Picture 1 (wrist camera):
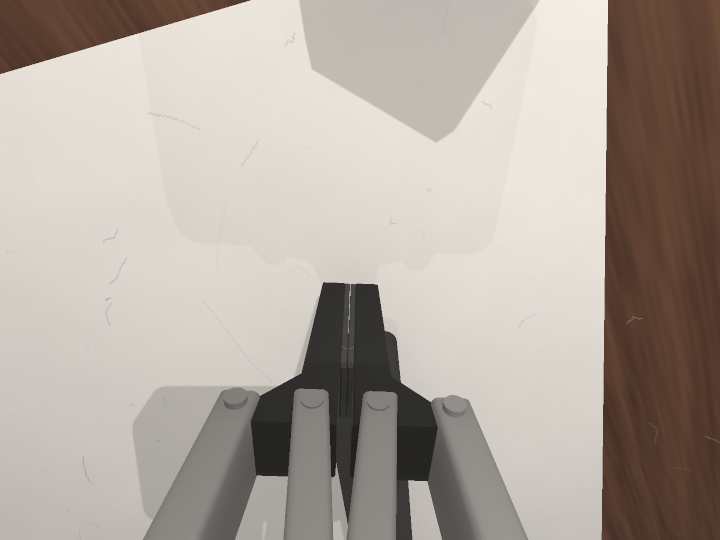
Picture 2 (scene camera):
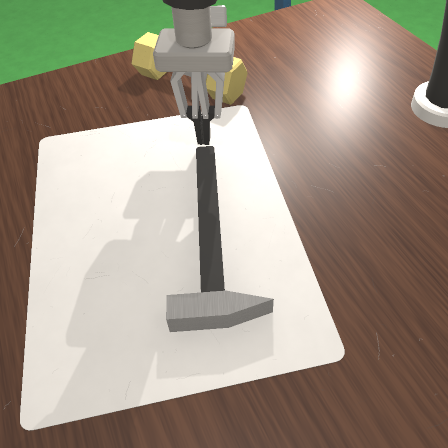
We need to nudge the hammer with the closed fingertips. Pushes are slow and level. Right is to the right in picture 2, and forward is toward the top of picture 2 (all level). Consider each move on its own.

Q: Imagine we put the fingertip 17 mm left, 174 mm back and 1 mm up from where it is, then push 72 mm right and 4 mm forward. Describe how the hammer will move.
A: It slides, and turns clockwise by about 40° (seen from above).

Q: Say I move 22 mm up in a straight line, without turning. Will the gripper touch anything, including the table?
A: No

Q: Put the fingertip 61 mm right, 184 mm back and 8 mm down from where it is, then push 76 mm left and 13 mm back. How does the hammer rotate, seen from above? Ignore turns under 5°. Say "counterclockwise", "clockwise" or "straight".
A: counterclockwise

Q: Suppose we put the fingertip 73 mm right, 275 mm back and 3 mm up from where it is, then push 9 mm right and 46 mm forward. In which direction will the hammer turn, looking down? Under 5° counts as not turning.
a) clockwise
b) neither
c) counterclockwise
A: c

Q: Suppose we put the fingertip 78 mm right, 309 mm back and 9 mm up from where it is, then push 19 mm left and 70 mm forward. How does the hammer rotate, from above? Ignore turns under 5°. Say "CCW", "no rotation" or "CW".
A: CCW

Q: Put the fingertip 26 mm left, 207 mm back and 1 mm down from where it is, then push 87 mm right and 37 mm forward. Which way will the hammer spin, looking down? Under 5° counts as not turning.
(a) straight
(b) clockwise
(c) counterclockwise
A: b

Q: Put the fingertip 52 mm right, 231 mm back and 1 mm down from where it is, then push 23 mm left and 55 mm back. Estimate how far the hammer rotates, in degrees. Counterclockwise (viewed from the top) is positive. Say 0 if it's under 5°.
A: -43

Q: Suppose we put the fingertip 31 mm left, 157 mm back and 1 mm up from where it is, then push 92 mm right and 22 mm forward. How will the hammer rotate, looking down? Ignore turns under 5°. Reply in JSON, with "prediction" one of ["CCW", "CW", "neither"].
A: {"prediction": "CW"}

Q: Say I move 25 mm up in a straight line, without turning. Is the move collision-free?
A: Yes.

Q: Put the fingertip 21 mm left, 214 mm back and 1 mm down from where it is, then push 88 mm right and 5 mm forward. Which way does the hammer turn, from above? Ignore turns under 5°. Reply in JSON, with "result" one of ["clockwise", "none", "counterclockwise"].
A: {"result": "clockwise"}

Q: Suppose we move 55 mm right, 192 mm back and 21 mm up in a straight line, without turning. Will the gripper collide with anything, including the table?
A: Yes.

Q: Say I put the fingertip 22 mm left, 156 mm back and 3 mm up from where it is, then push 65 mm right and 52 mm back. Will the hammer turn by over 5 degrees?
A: Yes
